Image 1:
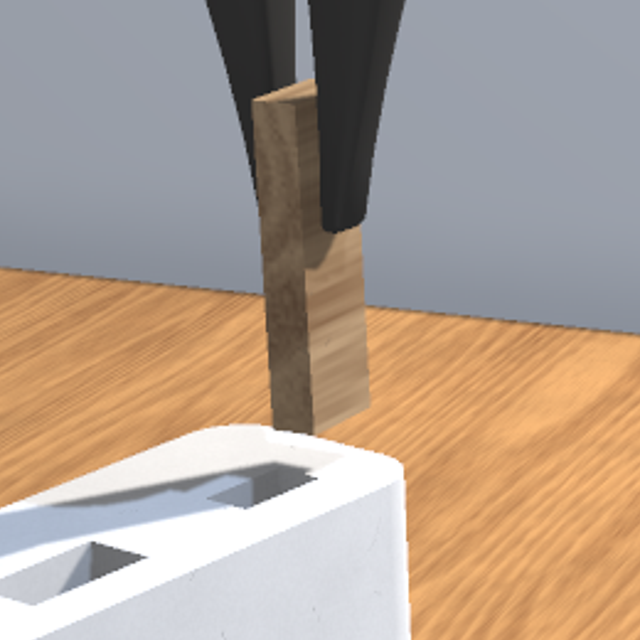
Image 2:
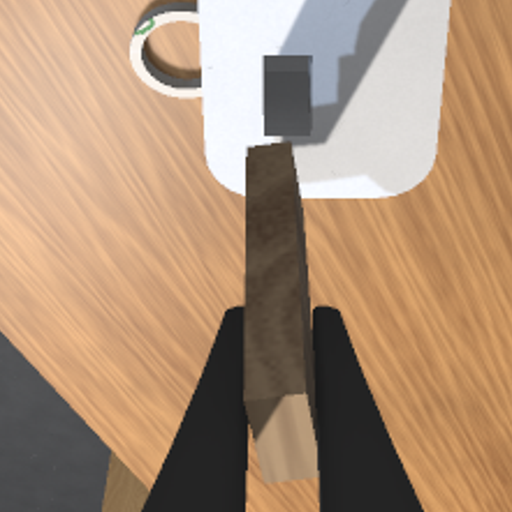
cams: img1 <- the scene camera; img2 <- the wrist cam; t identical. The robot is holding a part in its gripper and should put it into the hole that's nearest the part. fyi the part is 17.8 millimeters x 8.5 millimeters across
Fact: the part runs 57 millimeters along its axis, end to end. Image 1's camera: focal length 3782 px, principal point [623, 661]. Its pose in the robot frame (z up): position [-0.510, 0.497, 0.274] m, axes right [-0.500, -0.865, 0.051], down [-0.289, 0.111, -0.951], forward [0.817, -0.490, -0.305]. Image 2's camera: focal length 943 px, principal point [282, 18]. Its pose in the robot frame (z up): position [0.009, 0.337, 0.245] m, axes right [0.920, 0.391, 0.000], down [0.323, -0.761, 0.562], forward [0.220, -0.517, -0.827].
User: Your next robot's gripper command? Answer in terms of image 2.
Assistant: Twist the part 8° clockwise, as seen from its tail end. Shift the part 2.2 mm right and 13.3 mm toward the camera. Then guide it straight in.
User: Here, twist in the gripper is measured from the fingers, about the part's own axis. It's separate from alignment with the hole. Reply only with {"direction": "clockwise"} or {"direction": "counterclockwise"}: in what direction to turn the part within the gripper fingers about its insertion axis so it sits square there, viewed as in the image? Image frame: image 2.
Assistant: {"direction": "clockwise"}
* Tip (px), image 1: [322, 418]
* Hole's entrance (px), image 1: [262, 488]
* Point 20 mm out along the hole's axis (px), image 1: [256, 376]
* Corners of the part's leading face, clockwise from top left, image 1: [272, 429], [329, 401], [370, 407], [314, 436]
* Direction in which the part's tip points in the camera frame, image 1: [0.03, 0.93, 0.36]
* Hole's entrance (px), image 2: [287, 96]
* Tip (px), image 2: [275, 180]
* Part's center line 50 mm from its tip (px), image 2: [283, 398]
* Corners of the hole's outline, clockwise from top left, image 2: [262, 54], [312, 54], [310, 136], [263, 136]
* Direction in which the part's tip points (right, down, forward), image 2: [-0.03, -0.48, 0.88]
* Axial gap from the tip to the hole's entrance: 9.2 mm
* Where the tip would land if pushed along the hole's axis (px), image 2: [276, 152]
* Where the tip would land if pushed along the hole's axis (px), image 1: [324, 469]
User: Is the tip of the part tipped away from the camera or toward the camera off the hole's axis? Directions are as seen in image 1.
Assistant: Toward
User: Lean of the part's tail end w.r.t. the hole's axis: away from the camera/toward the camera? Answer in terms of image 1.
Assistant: Away
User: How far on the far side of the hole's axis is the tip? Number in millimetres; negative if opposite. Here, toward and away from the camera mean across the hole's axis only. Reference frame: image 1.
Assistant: 8.3
